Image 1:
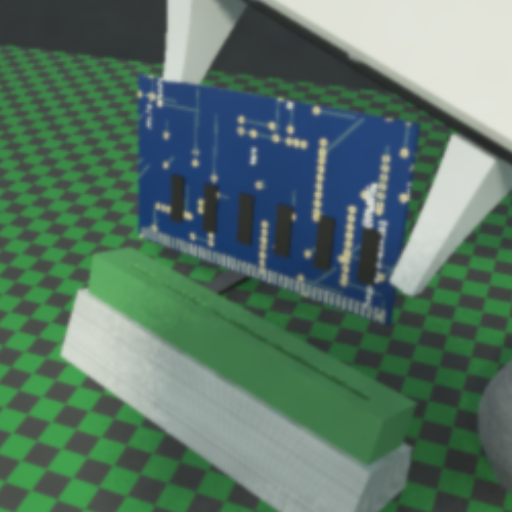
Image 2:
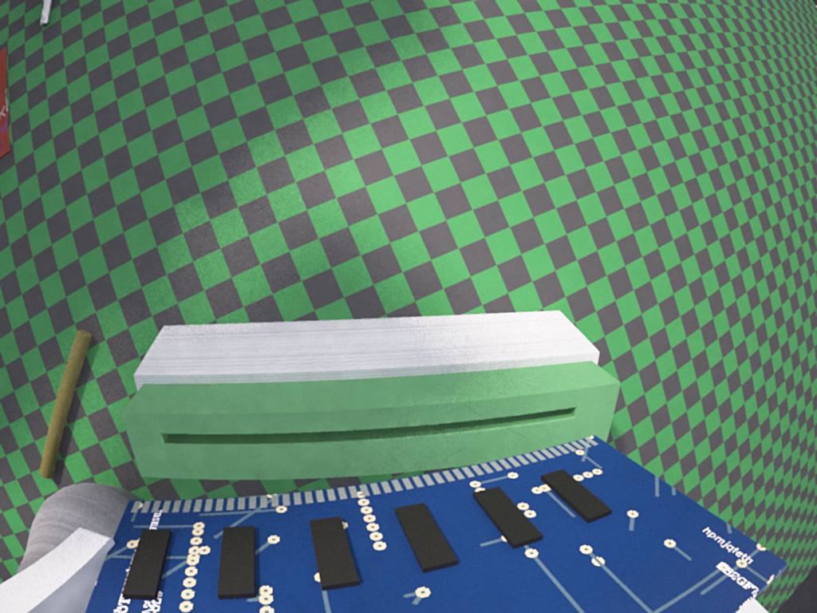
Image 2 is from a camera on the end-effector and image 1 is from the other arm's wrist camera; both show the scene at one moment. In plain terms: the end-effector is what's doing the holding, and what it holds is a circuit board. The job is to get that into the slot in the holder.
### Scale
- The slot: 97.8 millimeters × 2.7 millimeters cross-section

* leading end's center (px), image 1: (249, 275)
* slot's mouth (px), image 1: (236, 324)
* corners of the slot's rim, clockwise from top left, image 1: (131, 266), (137, 265), (366, 394), (361, 396)
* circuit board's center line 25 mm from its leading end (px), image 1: (254, 194)
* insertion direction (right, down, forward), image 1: [-0.17, 0.89, 0.43]
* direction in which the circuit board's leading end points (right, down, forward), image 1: [-0.02, 0.91, 0.42]
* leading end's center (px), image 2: (385, 483)
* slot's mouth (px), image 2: (376, 434)
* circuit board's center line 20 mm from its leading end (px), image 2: (418, 553)
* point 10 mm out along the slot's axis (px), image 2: (382, 462)
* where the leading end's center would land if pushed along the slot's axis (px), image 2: (375, 435)
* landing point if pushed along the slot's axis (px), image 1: (237, 324)
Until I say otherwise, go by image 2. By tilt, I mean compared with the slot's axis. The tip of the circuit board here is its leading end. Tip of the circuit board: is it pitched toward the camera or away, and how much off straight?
Away, 5°
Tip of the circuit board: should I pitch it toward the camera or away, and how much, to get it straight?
Toward, 5°
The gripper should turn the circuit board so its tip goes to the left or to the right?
So the tip goes to the right.
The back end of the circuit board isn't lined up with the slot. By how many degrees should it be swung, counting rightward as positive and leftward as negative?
-8°
